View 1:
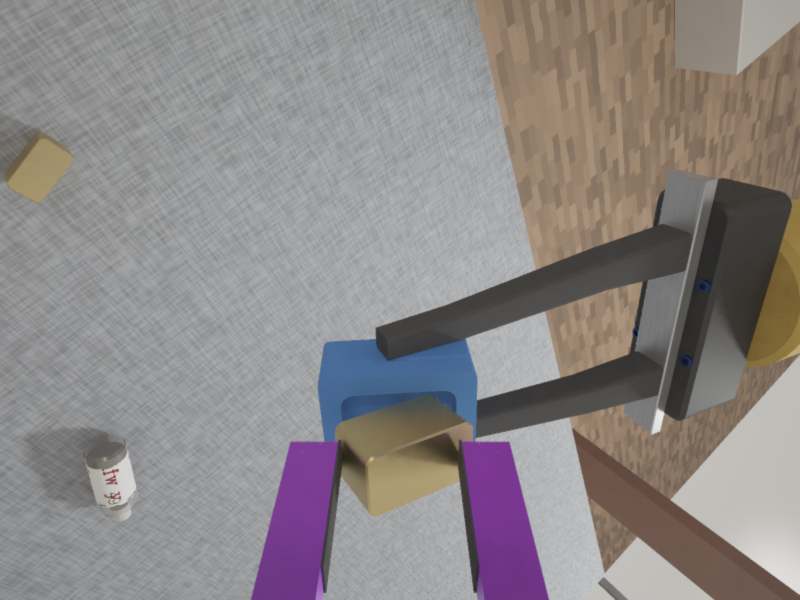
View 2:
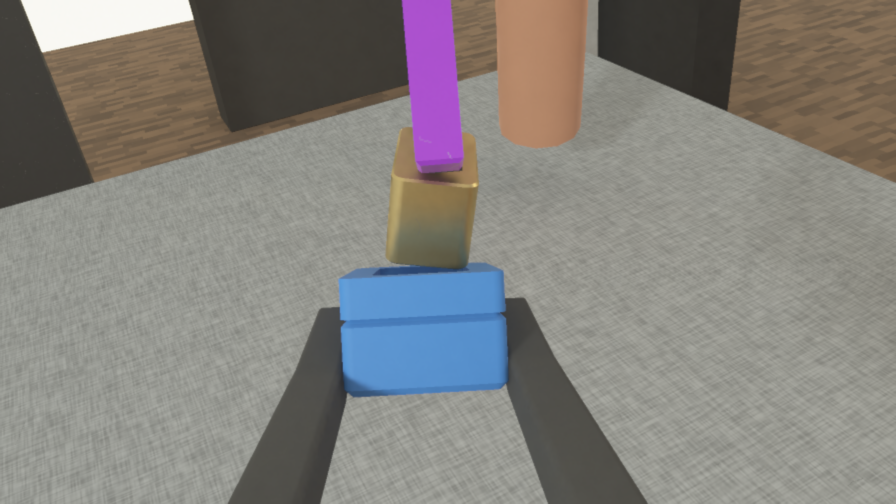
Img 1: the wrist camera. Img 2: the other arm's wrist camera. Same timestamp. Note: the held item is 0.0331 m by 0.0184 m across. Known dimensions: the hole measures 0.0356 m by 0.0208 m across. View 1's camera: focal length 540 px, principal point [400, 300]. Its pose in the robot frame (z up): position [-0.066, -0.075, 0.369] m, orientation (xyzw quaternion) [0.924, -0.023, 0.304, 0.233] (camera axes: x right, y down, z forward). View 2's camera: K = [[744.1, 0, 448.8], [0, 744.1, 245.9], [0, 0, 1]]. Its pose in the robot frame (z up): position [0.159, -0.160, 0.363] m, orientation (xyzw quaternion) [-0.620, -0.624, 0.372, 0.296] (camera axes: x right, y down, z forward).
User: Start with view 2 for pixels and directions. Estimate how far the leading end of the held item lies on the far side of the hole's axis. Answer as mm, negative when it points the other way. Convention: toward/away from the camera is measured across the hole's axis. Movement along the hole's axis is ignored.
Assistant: 4

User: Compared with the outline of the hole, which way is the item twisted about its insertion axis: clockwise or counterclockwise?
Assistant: It's twisted clockwise.

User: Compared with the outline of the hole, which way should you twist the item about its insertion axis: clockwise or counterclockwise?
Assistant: Twist it counterclockwise.

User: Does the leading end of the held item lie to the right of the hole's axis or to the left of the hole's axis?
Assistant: Right

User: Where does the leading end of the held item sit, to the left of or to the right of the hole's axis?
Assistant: Right

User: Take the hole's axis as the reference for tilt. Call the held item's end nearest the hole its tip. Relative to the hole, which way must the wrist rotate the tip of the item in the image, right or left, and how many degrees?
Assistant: Right, 8 degrees

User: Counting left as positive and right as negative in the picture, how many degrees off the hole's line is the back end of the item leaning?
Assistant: -8°

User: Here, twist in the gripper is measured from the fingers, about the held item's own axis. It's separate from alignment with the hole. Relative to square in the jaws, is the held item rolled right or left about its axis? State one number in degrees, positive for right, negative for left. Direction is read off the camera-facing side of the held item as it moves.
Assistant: 3

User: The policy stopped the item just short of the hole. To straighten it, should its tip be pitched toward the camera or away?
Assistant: Its tip should be pitched toward the camera.
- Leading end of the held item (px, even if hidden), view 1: [387, 433]
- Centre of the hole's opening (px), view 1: [399, 420]
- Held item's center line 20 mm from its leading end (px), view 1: [423, 468]
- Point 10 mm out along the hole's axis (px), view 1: [401, 442]
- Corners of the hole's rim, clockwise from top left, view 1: [339, 396], [456, 390], [456, 442], [345, 449]
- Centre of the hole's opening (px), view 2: [421, 269]
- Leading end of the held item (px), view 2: [428, 233]
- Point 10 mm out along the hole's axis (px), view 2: [419, 226]
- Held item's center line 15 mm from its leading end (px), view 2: [434, 174]
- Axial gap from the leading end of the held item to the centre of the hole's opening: 8 mm
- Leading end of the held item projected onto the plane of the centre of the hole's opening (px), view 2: [430, 268]
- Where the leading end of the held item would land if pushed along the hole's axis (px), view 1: [386, 415]
